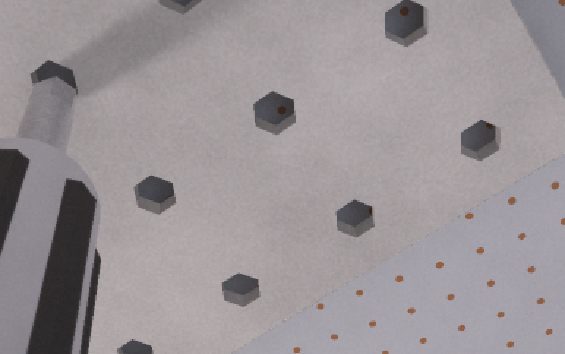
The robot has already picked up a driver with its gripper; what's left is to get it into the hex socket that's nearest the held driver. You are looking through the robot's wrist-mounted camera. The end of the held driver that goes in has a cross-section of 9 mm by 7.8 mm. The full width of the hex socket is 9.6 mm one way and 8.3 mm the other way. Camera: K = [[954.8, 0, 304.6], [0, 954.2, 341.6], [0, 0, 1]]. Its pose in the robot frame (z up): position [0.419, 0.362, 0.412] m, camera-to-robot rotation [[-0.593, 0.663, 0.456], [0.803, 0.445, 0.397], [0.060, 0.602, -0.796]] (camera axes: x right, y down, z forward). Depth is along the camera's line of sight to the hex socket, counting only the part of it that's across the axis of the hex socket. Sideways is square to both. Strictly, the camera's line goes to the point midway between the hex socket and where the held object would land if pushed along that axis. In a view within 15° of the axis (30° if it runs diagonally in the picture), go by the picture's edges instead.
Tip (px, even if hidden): (55, 97)
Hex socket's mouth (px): (54, 83)
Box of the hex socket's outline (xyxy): [30, 61, 77, 105]
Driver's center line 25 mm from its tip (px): (39, 151)
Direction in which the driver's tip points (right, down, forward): [-0.10, -0.58, 0.81]
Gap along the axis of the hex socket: 3.4 mm
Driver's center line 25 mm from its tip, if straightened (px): (33, 154)
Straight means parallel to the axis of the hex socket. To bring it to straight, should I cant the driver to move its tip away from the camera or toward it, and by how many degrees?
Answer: Tip toward the camera, 2°
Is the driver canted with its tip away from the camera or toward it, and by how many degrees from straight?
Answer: Tip away from the camera, 2°
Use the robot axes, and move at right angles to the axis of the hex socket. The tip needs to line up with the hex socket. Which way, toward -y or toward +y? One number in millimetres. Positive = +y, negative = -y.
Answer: -1.1
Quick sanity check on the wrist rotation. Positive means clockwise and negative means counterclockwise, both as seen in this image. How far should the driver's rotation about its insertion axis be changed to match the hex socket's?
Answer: -15°
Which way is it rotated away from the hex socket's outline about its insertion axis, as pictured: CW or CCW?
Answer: CW
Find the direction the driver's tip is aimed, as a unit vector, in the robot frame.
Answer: [0.04, -0.02, -1.00]
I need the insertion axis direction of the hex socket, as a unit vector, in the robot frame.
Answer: [0.00, 0.00, -1.00]
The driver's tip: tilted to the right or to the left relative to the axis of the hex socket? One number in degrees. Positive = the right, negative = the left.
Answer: -1
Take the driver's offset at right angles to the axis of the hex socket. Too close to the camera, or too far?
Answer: Too far.
